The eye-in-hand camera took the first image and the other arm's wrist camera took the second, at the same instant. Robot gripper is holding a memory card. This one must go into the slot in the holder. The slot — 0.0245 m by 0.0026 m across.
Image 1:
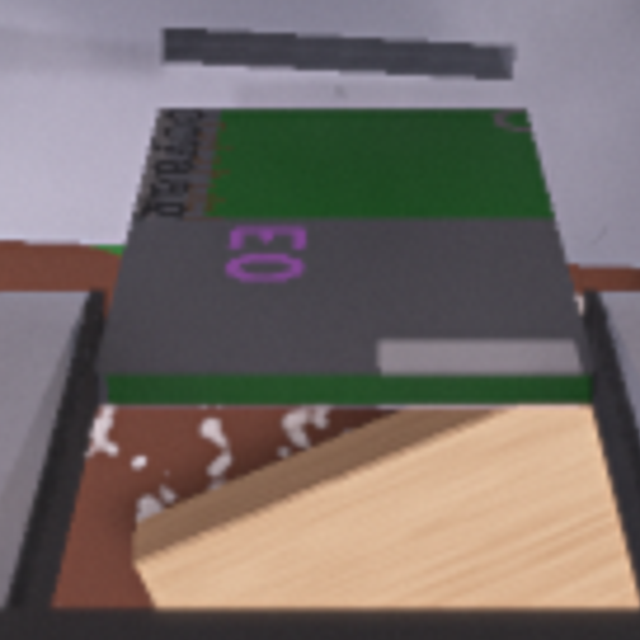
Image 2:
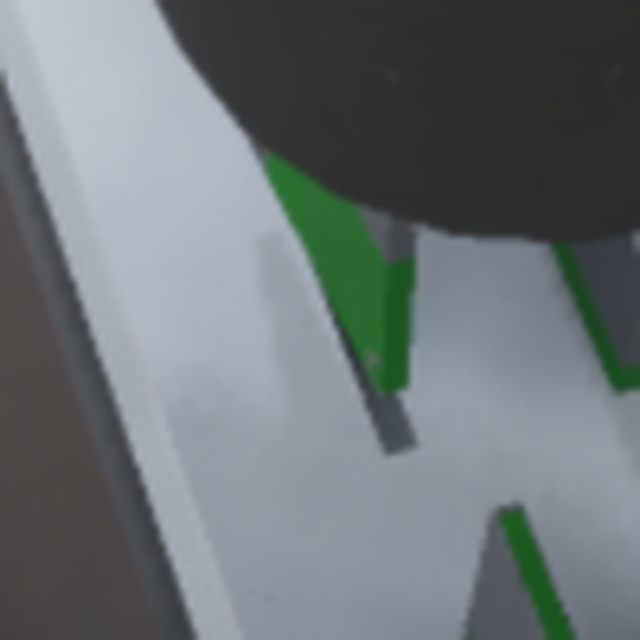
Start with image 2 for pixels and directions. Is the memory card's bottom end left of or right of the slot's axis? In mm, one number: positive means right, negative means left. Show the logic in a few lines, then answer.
Leading end at (323, 258), slot at (345, 304)
Gap along the axis ≈ 7.1 mm
Pushed straight in, it lands at (316, 310)
Its miss has a component of 27.9 px left
Scale that way ≈ 14.14 px/mm
Offset = 27.9 / 14.14 = 2.0 mm
=> -2.0
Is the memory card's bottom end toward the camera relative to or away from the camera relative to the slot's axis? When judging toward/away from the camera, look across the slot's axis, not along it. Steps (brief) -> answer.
Image 2: leading end at (323, 258), slot at (345, 304)
Image 1: leading end at (342, 120), slot at (339, 54)
Let g be the gap along the axis, d the offset away from image 2's camera, and s the offset to the right in image 2
s ≈ -2.0 mm
In image 2 it looks 2.9 mm out along the axis: 0.51 g + 0.86 d + 0.01 s = 2.9
In image 1 it looks 4.3 mm out along the axis: 0.34 g - 0.63 d - 0.7 s = 4.3
Solving: g = 7.1 mm, d = -0.8 mm
=> toward
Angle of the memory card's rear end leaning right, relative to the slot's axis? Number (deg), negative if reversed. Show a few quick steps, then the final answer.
Leading end at (323, 258)
10 mm back along its center line: (325, 174)
If it were straight, that would be at (334, 181)
The difference has a component of 9.4 px left
At about 14.83 px/mm, that's 9.4 / 14.83 = 0.6 mm
Its rear end leans asin(0.6 / 10) = 3° that way, so its leading end points right
=> -3
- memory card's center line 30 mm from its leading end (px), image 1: (344, 367)
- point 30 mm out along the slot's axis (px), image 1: (380, 245)
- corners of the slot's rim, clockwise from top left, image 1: (163, 27), (515, 45), (512, 80), (161, 62)
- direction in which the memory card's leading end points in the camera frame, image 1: [0.00, -0.27, 0.96]
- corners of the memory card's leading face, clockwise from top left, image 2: (242, 132), (269, 123), (408, 389), (380, 399)
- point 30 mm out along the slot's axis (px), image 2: (381, 68)
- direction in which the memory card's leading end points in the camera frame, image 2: [-0.01, 0.65, 0.76]
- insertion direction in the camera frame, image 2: [-0.06, 0.61, 0.79]
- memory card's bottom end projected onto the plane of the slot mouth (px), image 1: (335, 83)
